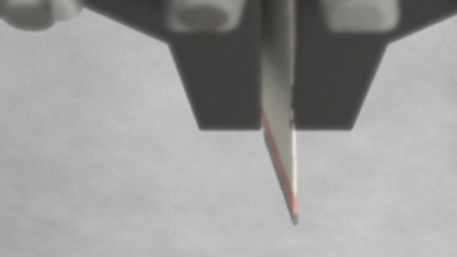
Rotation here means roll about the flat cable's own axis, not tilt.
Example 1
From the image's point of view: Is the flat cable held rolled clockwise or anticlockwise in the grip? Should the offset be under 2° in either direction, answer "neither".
Anticlockwise

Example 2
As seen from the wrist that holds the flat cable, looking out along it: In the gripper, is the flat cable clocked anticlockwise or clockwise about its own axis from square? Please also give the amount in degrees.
Anticlockwise, 17°
